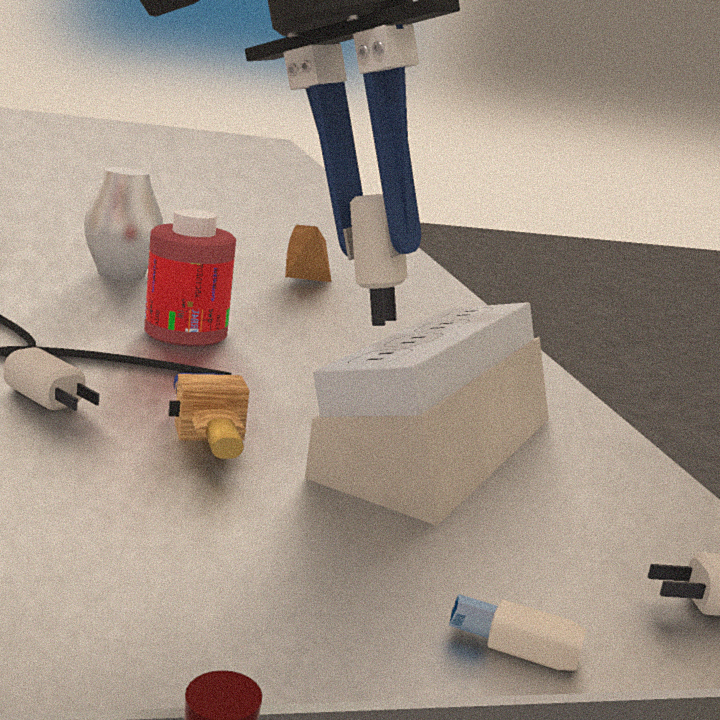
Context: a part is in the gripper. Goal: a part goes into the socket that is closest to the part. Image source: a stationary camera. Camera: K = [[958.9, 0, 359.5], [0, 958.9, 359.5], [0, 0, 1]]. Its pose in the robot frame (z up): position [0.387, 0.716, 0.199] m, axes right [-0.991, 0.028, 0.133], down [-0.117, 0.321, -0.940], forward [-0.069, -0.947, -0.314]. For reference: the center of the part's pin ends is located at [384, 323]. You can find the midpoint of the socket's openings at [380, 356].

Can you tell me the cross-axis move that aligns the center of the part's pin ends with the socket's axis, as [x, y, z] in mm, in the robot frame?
[3.7, -3.8, -1.6]
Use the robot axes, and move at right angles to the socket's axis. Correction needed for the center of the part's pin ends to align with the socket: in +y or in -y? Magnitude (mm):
Can't tell exactly from this view: somewhere between 7 mm -y and 5 mm +y. I'd look again from closer, or from another side.
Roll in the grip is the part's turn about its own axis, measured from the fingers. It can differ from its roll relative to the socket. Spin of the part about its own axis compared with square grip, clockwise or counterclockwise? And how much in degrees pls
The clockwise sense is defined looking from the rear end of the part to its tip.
Counterclockwise, 12.8 deg
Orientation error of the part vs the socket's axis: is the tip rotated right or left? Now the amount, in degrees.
Left, 4.3 deg
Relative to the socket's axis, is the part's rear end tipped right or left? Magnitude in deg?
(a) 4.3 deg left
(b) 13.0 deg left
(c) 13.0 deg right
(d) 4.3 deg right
d
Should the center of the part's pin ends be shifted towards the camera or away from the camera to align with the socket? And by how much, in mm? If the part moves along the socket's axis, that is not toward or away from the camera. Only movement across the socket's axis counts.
Unclear from this view: probably between 4 mm towards and 8 mm away. I'd look again from closer, or from another side.
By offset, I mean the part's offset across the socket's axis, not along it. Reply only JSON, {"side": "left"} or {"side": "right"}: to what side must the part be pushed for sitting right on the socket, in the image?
{"side": "left"}
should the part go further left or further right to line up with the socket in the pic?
further left
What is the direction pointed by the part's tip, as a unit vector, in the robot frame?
[-0.20, 0.12, -0.97]
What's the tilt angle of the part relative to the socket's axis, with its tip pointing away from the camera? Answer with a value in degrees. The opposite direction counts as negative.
+1.8
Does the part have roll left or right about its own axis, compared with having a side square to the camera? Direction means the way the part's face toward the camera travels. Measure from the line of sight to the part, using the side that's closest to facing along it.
Left
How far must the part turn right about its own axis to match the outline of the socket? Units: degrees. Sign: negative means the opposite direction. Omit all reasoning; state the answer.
-1.5
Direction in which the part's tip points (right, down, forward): [0.07, 0.98, 0.21]
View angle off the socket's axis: 79.9 deg
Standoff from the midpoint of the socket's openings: 16 mm
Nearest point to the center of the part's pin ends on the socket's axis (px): [375, 323]
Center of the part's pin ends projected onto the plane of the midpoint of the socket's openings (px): [389, 356]
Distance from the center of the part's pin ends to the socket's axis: 6 mm
